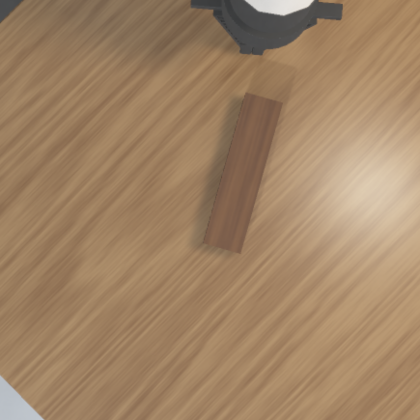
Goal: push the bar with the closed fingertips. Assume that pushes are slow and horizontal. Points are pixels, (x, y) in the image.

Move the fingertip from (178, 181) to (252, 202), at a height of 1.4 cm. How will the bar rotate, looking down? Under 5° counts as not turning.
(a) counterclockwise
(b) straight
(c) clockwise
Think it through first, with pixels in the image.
In the image, it goes mostly right.
The center of mass is at (242, 173).
The push's line passes below the center of mass.
Pushing right, below the center of mass, turns it counterclockwise.
Answer: a
